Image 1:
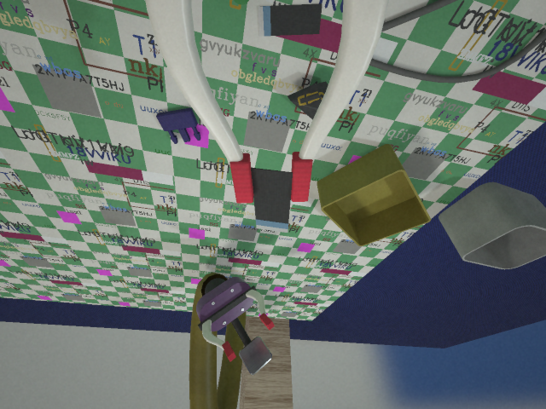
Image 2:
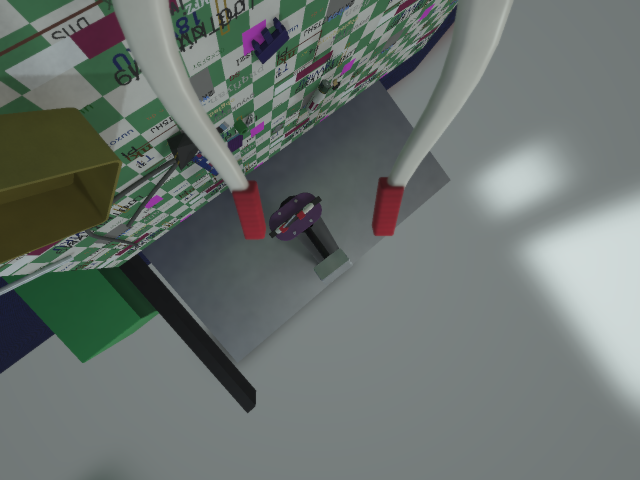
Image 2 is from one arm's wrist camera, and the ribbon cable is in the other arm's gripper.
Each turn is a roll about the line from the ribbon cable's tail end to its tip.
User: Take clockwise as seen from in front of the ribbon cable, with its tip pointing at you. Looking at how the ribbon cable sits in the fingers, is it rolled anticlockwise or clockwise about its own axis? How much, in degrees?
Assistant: Anticlockwise, 11 degrees
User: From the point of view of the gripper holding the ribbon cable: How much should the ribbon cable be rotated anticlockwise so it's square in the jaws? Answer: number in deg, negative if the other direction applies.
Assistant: 11
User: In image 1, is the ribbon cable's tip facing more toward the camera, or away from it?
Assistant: Away
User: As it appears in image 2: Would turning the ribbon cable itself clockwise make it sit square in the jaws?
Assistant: Yes
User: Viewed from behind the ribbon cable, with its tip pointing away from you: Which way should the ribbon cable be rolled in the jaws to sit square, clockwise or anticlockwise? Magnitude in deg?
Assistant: Anticlockwise, 11 degrees
